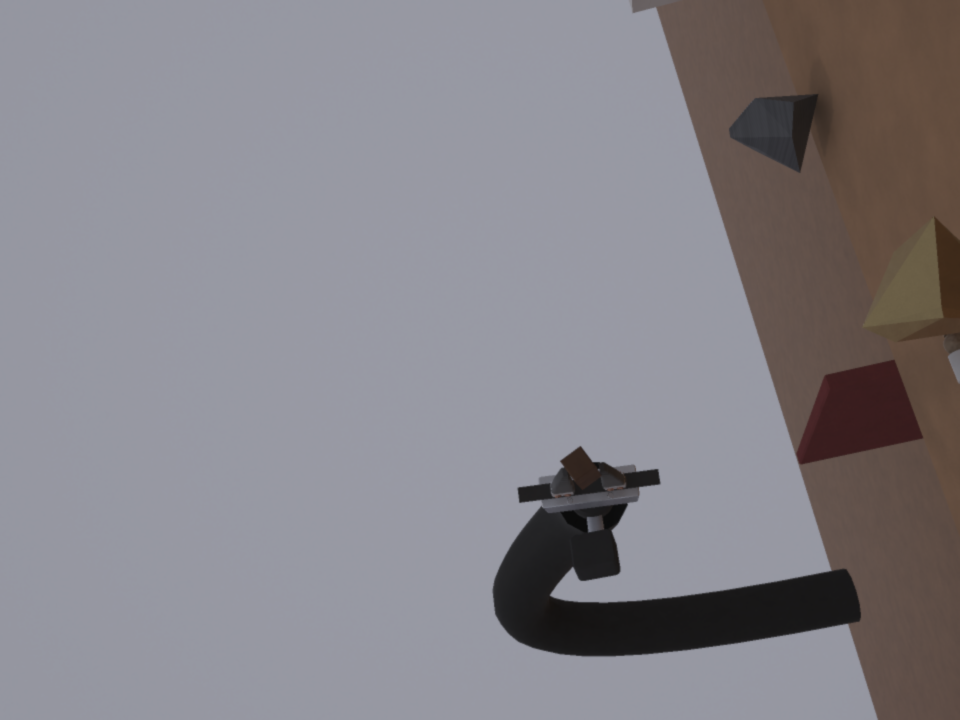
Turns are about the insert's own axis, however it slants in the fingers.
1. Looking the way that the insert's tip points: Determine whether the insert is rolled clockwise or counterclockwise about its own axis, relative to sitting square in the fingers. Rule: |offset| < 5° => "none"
clockwise
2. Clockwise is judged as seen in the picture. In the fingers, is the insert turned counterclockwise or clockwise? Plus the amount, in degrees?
counterclockwise, 28.5°
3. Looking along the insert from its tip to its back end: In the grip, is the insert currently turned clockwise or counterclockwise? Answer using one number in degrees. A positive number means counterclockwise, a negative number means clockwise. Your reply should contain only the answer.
28.5
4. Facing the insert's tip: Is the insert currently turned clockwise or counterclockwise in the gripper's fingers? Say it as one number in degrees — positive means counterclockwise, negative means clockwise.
28.5
